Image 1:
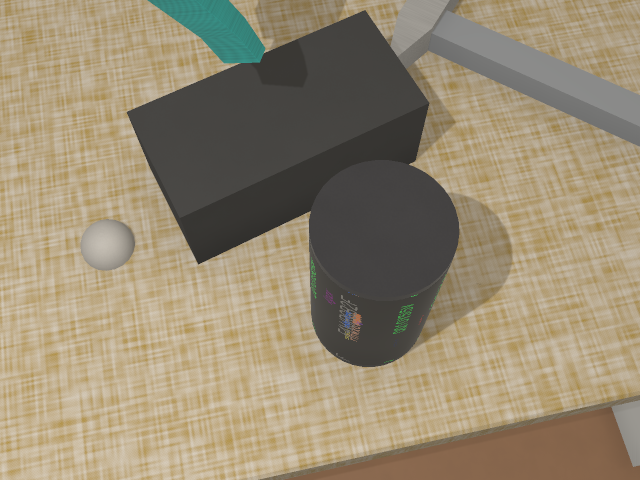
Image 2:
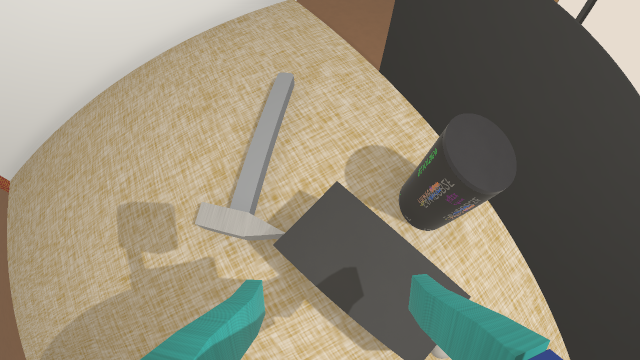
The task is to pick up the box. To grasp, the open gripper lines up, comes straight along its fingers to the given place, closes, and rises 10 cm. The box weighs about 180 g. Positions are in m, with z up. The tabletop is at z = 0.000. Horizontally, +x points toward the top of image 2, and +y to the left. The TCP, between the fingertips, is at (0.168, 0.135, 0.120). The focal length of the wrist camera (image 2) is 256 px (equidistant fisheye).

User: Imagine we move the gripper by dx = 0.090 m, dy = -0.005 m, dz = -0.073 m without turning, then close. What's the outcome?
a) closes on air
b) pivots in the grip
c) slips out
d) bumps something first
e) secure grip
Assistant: c
